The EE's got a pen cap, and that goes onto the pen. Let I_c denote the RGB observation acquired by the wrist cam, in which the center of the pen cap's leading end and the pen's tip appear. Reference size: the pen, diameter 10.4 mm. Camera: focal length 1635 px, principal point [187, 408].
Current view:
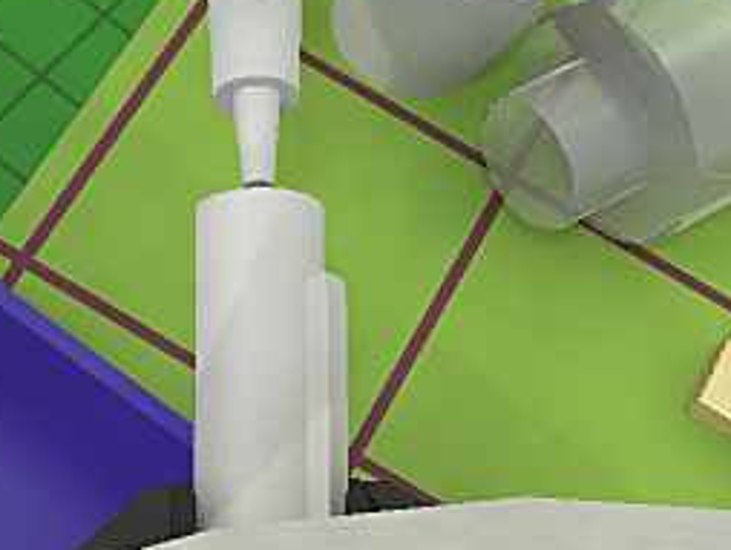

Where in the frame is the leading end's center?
[259, 206]

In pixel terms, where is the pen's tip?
[258, 186]

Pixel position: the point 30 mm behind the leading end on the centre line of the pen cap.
[260, 496]

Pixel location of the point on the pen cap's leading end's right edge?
[323, 205]

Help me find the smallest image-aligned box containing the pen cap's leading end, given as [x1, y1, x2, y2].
[195, 186, 322, 224]

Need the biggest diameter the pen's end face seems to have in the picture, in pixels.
29 px

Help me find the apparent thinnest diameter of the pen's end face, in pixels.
13 px

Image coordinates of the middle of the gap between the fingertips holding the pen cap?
[267, 499]

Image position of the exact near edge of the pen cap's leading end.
[258, 186]

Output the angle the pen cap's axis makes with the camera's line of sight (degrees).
73°

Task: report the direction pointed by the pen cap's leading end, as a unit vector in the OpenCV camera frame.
[0.00, -0.99, 0.17]

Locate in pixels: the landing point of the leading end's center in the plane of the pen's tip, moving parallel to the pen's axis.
[258, 172]

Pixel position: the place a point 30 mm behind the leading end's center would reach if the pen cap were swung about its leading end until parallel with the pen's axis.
[265, 487]

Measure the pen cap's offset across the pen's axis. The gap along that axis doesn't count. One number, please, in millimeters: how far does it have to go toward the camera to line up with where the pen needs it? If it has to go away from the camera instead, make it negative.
-3.3 mm

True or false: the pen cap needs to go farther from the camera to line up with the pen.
True

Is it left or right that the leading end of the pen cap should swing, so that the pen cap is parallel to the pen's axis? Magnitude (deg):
left, 1°

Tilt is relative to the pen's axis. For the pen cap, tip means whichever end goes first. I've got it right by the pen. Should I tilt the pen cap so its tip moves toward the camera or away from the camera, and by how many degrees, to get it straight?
Tip away from the camera, 9°

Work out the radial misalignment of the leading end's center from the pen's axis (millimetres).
3.3 mm
